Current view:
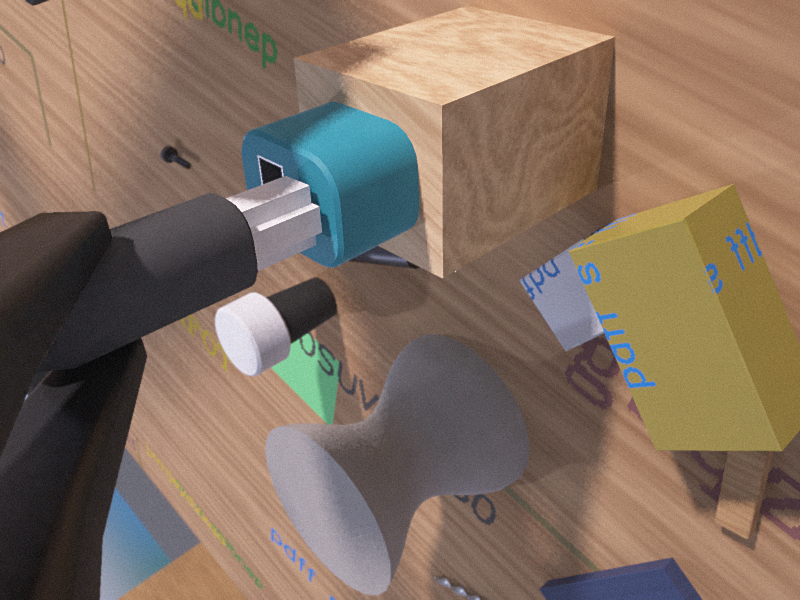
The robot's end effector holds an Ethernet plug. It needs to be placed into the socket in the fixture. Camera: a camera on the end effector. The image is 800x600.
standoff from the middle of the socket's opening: 1.2 mm

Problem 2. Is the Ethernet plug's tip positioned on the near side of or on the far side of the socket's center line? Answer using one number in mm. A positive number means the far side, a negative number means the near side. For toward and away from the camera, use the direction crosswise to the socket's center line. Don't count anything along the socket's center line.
-8.7

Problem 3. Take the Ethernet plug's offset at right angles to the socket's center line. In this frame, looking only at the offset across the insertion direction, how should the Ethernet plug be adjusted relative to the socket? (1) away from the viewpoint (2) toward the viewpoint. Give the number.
1
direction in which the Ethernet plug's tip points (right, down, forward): [0.72, -0.39, 0.58]
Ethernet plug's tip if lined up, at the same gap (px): (268, 193)

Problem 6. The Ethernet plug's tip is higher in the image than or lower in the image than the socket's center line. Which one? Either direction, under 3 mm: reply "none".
lower

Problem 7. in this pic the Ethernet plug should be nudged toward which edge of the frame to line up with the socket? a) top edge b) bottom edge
a
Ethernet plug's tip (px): (302, 210)

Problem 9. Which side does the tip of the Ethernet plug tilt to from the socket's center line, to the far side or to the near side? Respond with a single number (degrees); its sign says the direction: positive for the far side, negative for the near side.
1
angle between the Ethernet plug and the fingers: 42 degrees
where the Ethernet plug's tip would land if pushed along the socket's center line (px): (307, 207)
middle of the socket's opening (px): (274, 191)

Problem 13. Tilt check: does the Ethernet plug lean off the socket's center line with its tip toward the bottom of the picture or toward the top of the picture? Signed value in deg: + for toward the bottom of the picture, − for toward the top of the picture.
1
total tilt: 1 degree
